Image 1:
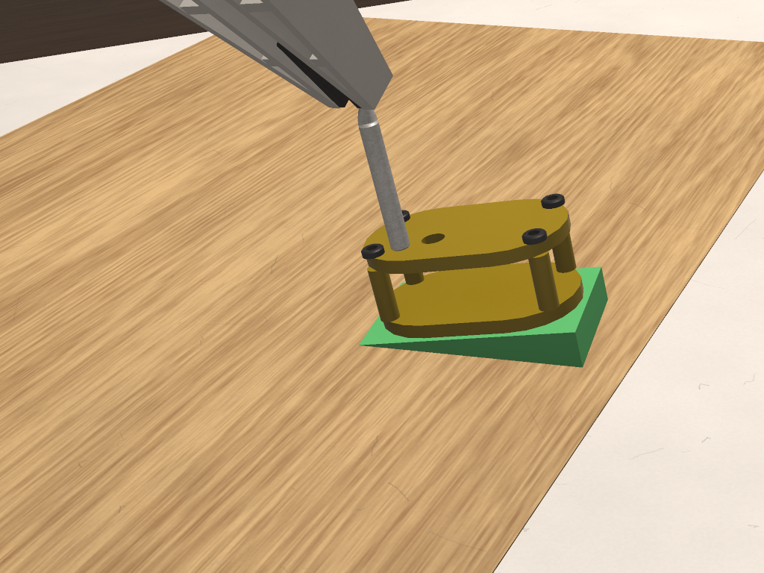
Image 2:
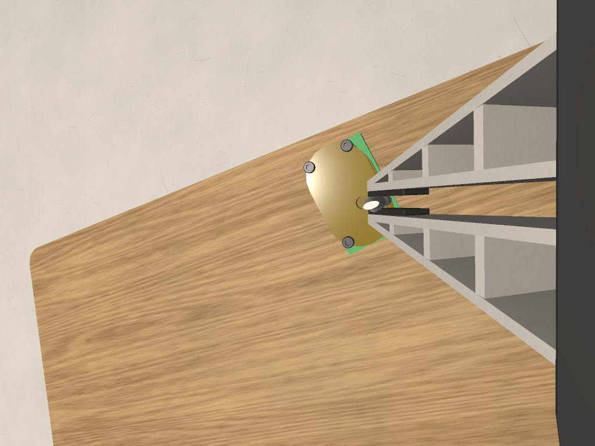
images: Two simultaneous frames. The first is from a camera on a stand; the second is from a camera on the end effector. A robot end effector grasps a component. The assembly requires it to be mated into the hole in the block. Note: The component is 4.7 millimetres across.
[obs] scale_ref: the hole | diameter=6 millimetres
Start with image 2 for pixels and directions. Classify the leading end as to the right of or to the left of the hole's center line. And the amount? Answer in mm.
Right, 11 mm
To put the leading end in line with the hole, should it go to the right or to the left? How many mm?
Left, 11 mm
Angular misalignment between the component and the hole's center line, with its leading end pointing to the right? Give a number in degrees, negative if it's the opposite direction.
0
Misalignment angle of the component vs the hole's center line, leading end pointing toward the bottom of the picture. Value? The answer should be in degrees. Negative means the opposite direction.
0
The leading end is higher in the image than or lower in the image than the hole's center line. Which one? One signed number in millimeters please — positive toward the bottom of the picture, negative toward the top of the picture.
-1
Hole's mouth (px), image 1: (433, 238)
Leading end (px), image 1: (401, 247)
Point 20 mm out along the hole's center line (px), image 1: (414, 162)
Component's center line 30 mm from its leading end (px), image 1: (369, 129)
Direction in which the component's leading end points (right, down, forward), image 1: [0.24, 0.89, 0.38]
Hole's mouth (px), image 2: (362, 202)
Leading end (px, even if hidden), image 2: (386, 200)
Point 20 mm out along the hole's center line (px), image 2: (356, 203)
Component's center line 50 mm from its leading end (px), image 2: (377, 203)
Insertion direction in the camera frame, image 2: [0.29, -0.07, 0.96]
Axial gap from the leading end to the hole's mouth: 3 mm
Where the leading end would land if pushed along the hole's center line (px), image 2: (387, 200)
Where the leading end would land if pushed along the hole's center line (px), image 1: (403, 258)
